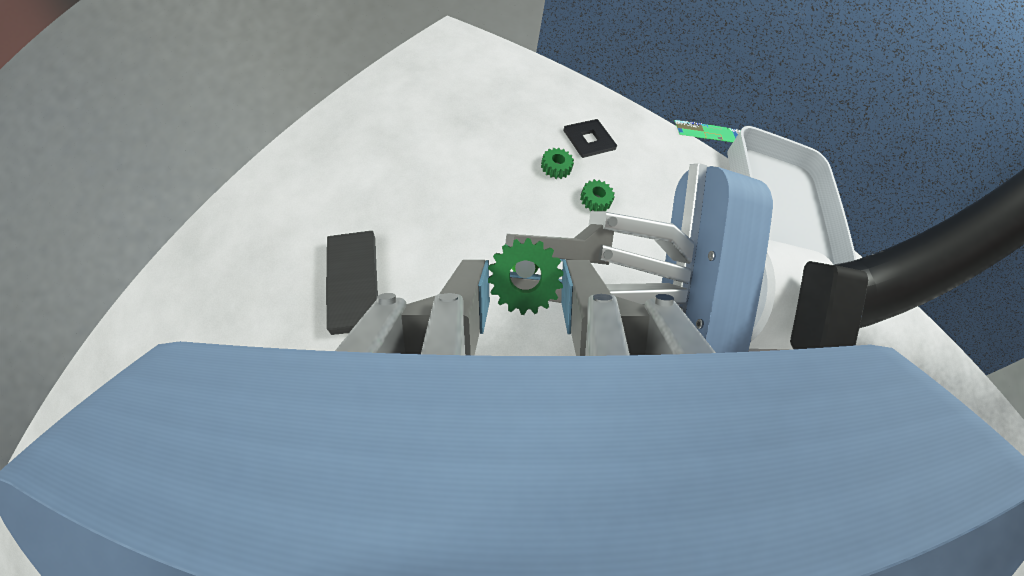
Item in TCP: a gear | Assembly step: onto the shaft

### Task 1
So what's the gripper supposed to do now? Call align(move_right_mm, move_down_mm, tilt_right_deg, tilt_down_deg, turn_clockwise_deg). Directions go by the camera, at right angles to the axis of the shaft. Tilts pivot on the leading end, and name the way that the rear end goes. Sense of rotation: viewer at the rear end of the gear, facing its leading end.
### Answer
align(0.0, 0.3, 0, 0, 0)
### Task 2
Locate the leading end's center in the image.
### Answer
[525, 274]
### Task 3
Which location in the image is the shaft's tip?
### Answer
[525, 267]
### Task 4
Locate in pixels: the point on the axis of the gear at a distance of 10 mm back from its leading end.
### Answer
[525, 277]
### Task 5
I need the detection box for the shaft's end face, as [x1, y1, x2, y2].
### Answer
[515, 258, 535, 277]
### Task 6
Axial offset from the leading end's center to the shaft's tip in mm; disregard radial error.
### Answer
Can't tell exactly when looking along the axis: about 31 to 51 mm. A side view would help.
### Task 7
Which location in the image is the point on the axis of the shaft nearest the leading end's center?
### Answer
[525, 275]
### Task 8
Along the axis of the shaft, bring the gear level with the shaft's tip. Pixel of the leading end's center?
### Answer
[525, 267]
